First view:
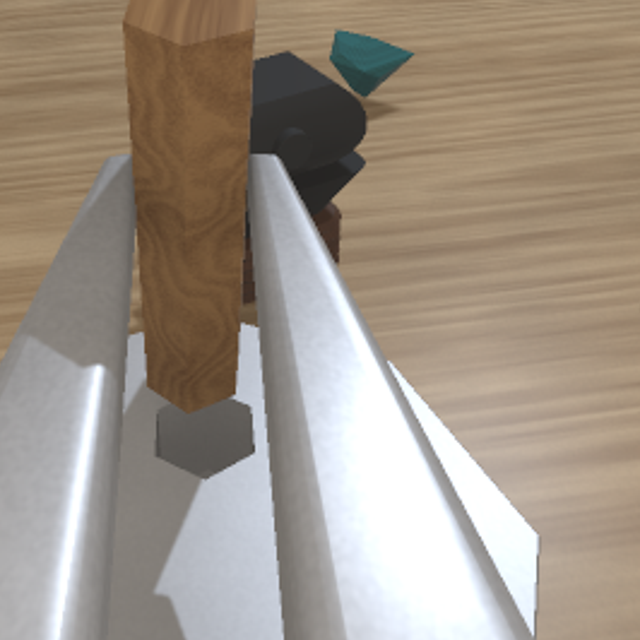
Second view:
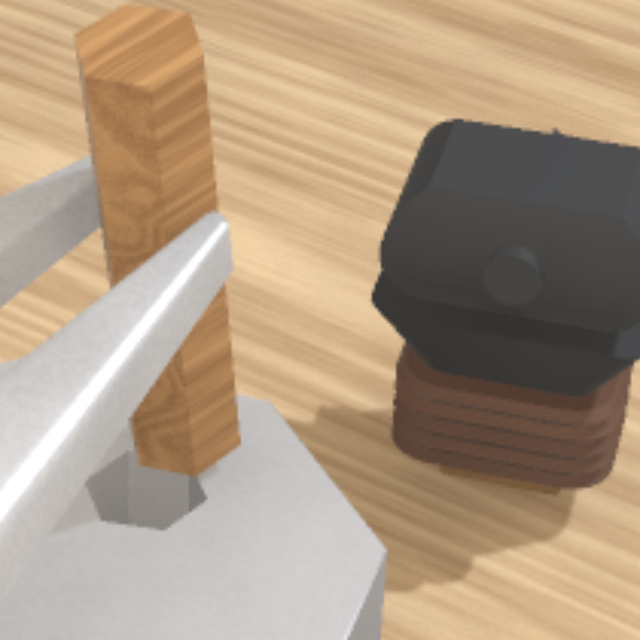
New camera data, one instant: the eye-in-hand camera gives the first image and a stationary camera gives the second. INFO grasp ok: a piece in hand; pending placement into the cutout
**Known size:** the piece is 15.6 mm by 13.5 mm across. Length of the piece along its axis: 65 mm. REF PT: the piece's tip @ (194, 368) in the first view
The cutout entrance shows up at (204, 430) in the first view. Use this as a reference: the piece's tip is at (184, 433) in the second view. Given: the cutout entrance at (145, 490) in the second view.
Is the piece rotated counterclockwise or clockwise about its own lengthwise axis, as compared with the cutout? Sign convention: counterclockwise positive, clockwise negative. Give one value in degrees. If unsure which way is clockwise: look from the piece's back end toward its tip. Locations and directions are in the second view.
-7
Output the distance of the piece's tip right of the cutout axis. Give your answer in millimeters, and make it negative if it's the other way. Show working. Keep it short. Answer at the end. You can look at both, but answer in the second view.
Tip at (184, 433), cutout at (145, 490)
Gap along the axis ≈ 3.3 mm
Pushed straight in, it lands at (184, 453)
Its miss has a component of 38.8 px right
Scale that way ≈ 7.61 px/mm
Offset = 38.8 / 7.61 = 5.1 mm
So: 5.1
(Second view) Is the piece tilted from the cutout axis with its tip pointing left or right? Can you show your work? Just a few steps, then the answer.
Tip at (184, 433)
50 mm back along its center line: (150, 147)
If it were straight, that would be at (185, 109)
The difference has a component of 35.6 px left
At about 8.45 px/mm, that's 35.6 / 8.45 = 4.2 mm
Its back end leans asin(4.2 / 50) = 5° that way, so its tip points right
So: right
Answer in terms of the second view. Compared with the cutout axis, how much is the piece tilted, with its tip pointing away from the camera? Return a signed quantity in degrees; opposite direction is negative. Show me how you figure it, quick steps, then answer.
If it were straight, the piece would be seen about 51° from end-on
It's seen about 43° from end-on
Its back end leans 51 - 43 = 8° closer to the camera, so its tip points farther from the camera
So: 8
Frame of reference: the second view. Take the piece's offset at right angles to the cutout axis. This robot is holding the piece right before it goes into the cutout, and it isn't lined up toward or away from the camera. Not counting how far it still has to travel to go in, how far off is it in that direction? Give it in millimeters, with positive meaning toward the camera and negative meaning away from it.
-7.5 mm
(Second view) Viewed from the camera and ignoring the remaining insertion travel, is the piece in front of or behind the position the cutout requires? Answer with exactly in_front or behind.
behind
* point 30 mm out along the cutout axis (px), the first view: (196, 271)
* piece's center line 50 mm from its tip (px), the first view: (192, 117)
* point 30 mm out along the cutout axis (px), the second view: (144, 303)
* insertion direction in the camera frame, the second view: [0.00, 0.80, 0.60]
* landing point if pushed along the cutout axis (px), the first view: (194, 383)
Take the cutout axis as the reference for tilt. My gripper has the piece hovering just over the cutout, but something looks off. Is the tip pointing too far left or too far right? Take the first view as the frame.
Too far left.
